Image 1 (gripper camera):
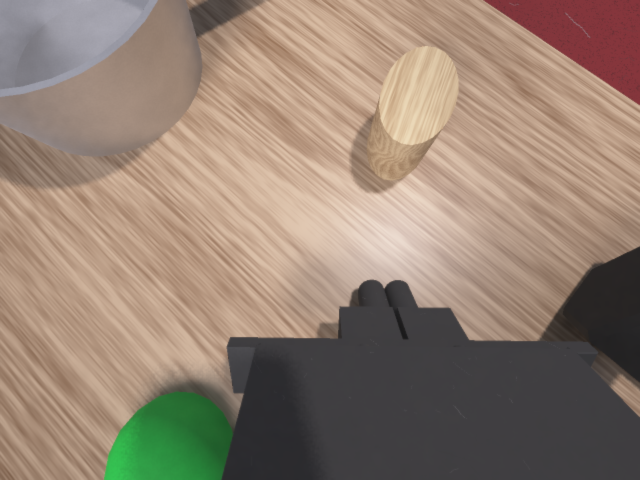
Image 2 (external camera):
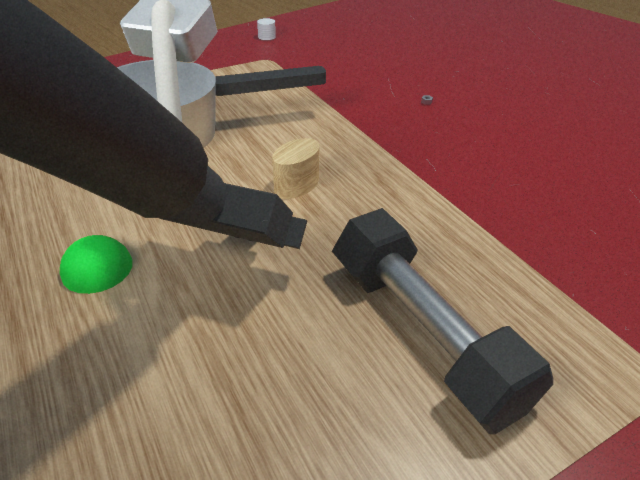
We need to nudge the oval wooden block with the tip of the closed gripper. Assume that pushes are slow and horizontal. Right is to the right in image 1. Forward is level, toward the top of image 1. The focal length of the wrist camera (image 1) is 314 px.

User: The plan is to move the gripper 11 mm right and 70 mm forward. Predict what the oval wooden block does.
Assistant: It slides along with almost no turn.

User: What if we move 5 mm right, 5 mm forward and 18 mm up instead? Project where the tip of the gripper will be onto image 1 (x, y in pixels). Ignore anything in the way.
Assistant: (402, 278)
